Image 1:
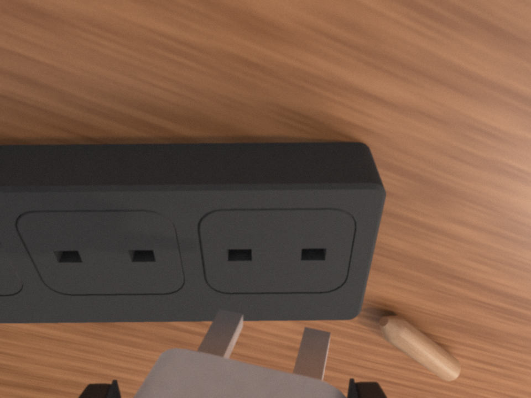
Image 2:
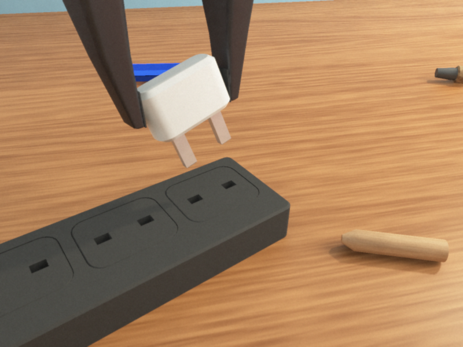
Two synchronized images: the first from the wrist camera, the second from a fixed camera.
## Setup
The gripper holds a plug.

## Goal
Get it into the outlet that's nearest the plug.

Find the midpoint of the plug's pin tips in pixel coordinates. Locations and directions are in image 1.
(273, 325)

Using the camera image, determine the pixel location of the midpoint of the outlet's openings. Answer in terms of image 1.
(276, 254)

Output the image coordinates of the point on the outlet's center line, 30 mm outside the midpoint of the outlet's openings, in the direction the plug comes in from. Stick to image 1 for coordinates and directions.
(280, 344)

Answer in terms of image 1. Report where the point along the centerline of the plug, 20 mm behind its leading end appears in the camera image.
(250, 389)

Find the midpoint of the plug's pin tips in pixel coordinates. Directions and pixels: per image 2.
(207, 152)

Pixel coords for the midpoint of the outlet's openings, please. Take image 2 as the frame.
(212, 191)

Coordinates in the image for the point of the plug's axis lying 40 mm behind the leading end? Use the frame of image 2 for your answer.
(176, 81)

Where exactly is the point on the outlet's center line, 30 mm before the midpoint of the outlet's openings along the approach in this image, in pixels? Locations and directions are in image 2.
(211, 144)

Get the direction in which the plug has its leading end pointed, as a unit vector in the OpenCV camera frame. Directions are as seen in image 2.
[0.33, 0.78, 0.54]

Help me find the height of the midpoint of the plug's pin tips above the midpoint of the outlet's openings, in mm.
25.3 mm

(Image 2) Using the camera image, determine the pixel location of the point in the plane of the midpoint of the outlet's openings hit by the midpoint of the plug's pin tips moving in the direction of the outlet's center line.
(209, 191)

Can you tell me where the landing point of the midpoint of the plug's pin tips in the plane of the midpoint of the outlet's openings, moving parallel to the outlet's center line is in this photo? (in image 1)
(271, 252)

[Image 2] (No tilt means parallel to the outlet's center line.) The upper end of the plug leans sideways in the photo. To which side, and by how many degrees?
Left, 20°

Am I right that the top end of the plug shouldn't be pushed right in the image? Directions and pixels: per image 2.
No

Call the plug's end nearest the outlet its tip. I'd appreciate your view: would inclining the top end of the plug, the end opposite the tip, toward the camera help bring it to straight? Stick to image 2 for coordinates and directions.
Yes

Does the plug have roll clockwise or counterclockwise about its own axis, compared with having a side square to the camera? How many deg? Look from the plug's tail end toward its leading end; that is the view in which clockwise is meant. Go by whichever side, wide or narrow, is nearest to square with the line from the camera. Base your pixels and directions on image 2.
counterclockwise, 21°

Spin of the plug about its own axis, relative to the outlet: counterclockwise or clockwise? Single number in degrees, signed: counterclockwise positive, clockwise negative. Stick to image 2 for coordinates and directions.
0

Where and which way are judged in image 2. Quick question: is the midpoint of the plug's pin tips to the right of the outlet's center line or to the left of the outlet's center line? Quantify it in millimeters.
left, 1.8 mm

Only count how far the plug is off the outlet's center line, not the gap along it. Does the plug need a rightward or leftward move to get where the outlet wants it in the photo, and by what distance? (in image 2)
Rightward, 1.8 mm
